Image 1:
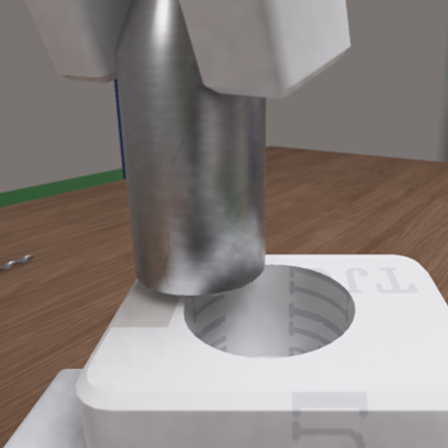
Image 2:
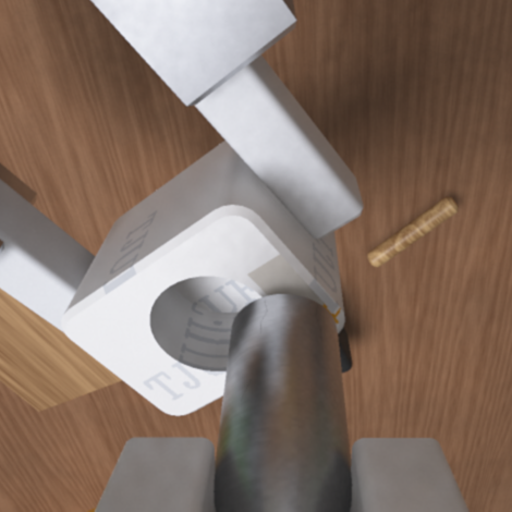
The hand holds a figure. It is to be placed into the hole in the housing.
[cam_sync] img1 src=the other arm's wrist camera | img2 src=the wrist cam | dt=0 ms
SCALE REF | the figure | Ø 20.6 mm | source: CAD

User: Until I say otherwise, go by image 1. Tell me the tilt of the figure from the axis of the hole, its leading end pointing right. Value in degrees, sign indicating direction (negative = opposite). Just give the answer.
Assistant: -1
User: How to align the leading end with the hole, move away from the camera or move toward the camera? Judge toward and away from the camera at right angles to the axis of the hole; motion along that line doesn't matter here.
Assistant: toward
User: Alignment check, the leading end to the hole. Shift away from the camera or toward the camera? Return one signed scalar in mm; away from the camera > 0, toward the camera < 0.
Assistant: -9.8
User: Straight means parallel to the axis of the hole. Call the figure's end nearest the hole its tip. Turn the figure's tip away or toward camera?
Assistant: away
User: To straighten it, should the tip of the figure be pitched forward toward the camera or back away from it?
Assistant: The tip should be pitched back away from the camera.
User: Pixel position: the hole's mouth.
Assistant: (269, 303)
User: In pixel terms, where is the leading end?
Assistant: (201, 267)
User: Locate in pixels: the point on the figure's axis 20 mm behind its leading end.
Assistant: (196, 144)
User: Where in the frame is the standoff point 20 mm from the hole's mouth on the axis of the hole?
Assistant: (268, 171)
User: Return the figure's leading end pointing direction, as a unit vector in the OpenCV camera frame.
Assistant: [-0.02, 0.95, 0.31]
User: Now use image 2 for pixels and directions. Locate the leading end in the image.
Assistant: (284, 332)
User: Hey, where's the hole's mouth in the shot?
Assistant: (212, 326)
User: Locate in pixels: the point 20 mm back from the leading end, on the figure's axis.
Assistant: (283, 419)
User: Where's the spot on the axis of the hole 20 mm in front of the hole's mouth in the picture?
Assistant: (197, 407)
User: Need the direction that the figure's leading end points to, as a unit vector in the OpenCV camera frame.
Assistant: [-0.01, -0.57, 0.82]
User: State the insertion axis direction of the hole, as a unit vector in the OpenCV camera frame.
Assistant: [0.00, -0.53, 0.85]
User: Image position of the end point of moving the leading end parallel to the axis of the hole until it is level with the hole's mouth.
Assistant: (284, 327)
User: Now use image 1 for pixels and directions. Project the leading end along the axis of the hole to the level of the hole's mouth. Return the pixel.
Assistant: (202, 275)
